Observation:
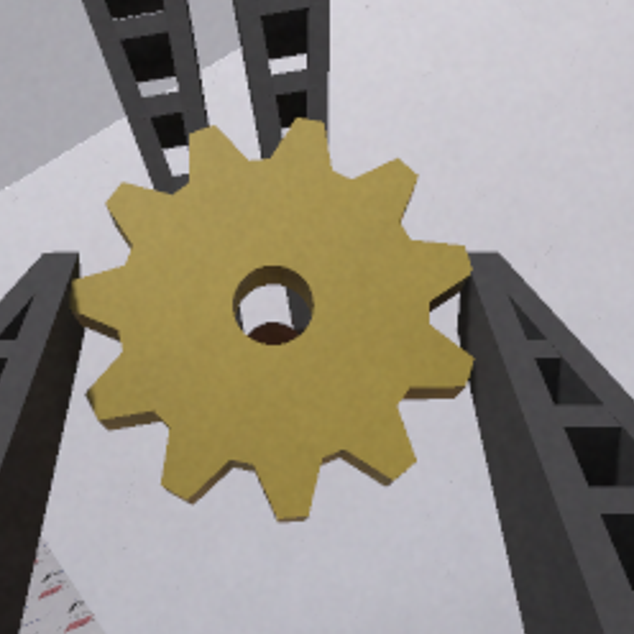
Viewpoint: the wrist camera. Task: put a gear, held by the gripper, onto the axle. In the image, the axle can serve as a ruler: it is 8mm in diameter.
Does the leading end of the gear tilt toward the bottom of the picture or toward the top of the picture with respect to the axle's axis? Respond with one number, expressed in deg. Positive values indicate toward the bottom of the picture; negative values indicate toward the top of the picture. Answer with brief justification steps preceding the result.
Leading end at [273, 322]
10 mm back along its center line: [273, 302]
If it were straight, that would be at [273, 318]
The difference has a component of 16.6 px toward the top of the picture
At about 9.06 px/mm, that's 16.6 / 9.06 = 1.8 mm
Its back end leans asin(1.8 / 10) = 10° that way, so its leading end points toward the bottom of the picture
=> 10

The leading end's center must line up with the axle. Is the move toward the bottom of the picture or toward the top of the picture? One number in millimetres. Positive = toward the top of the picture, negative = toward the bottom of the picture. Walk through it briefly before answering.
Leading end at [273, 322], axle at [273, 354]
Gap along the axis ≈ 4.3 mm
Pushed straight on, it lands at [273, 323]
Its miss has a component of 31.4 px toward the top of the picture
Scale that way ≈ 8.23 px/mm
Offset = 31.4 / 8.23 = 3.8 mm
=> -3.8
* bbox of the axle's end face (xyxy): [249, 330, 296, 378]
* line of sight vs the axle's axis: 0 deg
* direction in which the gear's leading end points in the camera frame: [0.01, 0.35, 0.93]
